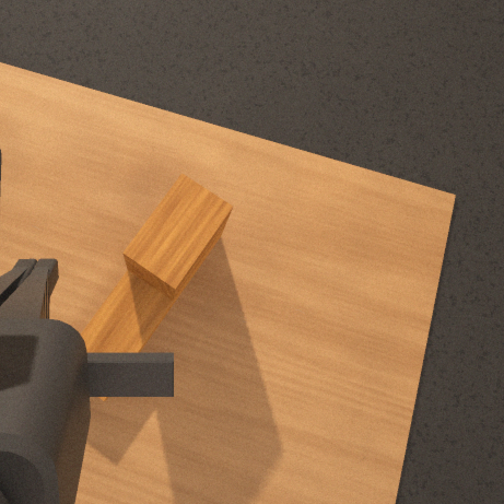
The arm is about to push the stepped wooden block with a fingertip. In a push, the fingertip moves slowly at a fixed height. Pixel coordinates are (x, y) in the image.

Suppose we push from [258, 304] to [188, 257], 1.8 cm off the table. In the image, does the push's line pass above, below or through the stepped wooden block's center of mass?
Above it

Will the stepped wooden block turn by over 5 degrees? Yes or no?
Yes
